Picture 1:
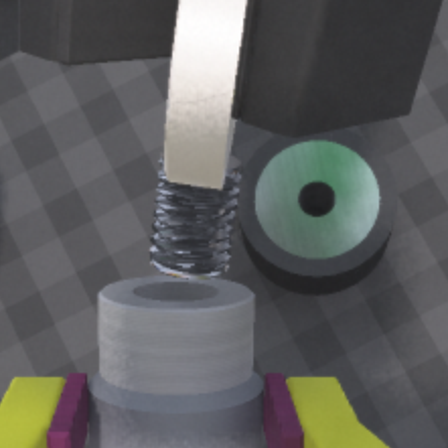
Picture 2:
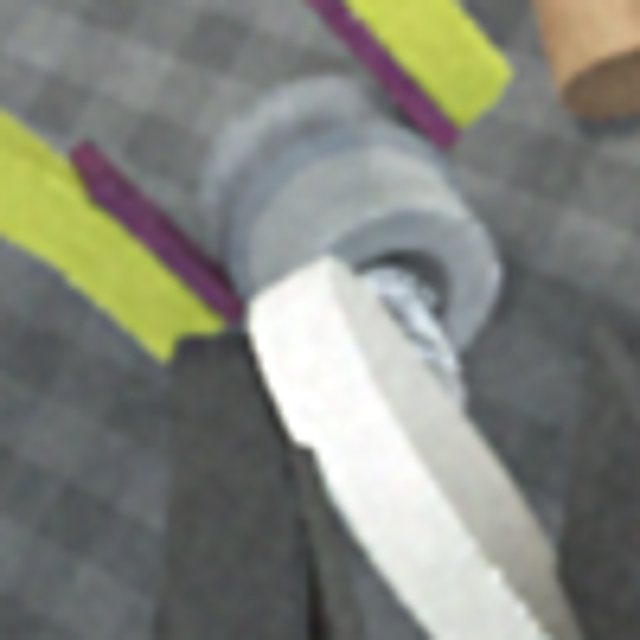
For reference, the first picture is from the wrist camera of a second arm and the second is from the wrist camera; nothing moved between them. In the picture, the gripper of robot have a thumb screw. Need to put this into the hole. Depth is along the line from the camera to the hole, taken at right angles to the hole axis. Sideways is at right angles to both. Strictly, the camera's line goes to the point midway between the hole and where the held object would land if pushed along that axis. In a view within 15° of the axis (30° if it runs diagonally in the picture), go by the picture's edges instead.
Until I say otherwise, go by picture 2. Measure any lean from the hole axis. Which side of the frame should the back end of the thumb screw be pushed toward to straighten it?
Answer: Right
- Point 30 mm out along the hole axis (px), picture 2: (541, 515)
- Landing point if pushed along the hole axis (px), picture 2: (360, 292)
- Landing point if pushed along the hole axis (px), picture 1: (188, 297)
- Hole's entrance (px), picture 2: (393, 302)
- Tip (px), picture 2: (377, 317)
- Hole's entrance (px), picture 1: (176, 291)
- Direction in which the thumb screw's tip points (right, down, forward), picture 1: [-0.13, 0.89, 0.43]
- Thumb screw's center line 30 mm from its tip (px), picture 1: (221, 10)
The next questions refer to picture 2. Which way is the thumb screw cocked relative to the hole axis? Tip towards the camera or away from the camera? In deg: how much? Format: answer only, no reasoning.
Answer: Away, 9 degrees
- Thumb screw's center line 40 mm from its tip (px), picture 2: (476, 614)
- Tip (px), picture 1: (188, 265)
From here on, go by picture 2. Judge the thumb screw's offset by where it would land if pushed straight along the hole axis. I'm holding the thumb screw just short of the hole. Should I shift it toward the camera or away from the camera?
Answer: I should shift it away from the camera.
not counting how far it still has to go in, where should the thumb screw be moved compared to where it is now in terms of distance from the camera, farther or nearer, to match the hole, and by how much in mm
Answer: farther, 3 mm
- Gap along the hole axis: 4 mm
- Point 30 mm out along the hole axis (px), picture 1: (176, 42)
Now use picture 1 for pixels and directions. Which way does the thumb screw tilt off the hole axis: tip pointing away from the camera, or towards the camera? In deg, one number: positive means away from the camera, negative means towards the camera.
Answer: 10
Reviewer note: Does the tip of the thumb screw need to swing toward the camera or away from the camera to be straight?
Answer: The tip needs to swing 10° toward the camera.
